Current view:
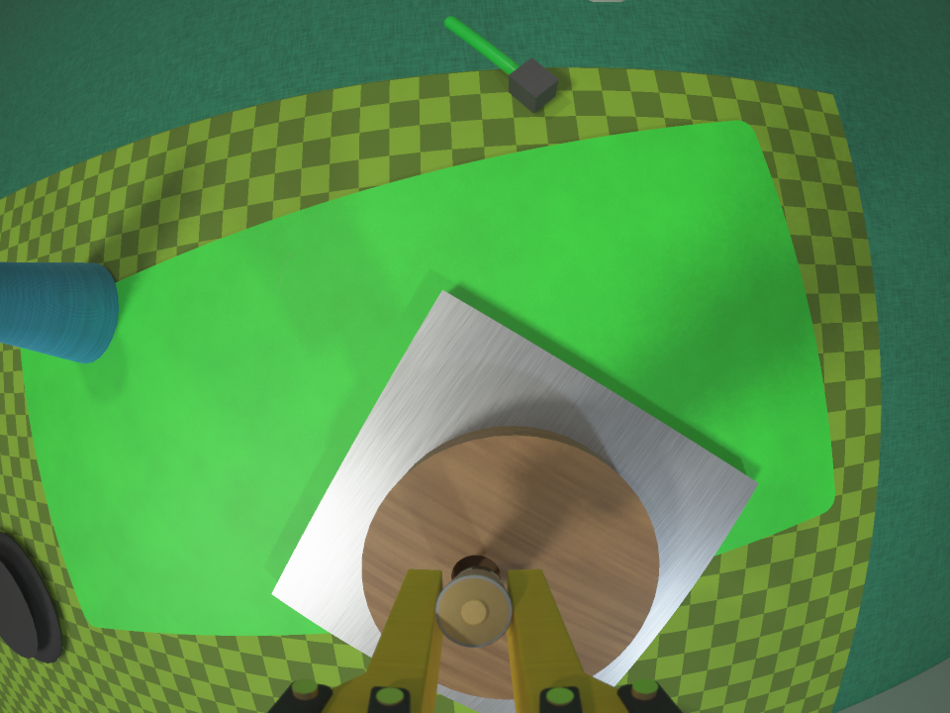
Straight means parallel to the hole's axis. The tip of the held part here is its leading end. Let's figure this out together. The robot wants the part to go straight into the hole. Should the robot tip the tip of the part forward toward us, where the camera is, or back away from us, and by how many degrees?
Forward toward us, 22 degrees.
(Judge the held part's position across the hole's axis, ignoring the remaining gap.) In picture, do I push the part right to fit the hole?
No
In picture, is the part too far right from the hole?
Yes
